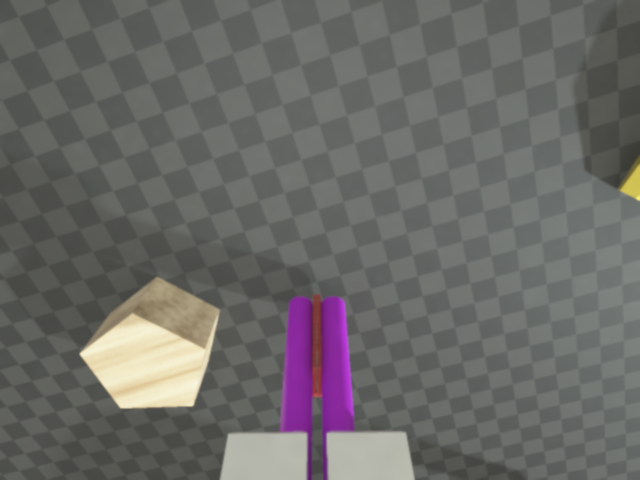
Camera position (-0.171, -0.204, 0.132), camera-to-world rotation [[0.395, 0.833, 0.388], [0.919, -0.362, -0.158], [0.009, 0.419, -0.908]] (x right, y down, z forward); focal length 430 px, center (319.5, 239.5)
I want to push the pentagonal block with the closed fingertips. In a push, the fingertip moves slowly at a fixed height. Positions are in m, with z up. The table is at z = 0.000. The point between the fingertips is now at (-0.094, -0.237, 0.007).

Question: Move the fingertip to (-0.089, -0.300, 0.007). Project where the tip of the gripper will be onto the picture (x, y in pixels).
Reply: (168, 376)

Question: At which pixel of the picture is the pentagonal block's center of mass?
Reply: (158, 345)

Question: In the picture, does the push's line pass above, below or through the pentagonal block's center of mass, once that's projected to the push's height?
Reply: Below it

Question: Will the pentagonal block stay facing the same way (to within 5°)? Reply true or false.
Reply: false
